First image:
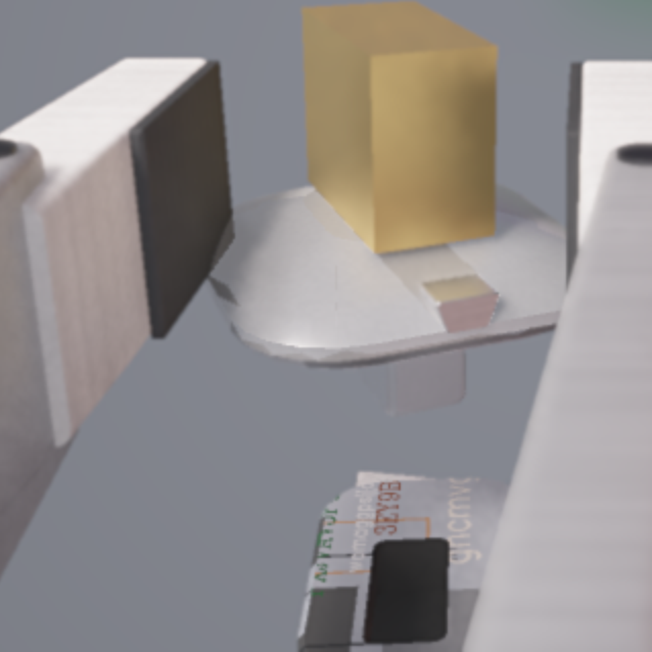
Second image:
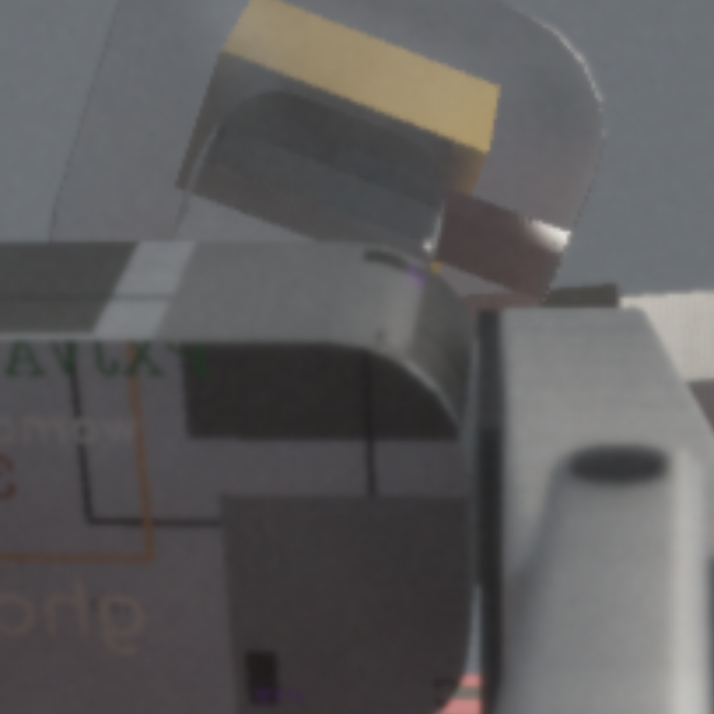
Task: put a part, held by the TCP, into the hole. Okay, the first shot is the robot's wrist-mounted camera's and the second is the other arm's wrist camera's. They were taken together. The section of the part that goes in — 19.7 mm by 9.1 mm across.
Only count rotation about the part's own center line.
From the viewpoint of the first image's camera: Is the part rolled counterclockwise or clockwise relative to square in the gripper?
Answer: counterclockwise
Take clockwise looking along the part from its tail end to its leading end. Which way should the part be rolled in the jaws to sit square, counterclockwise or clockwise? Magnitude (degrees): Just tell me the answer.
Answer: clockwise, 27°
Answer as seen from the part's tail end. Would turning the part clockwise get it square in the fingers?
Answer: yes
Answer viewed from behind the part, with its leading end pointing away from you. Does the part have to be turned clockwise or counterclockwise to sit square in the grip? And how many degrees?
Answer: clockwise, 27°
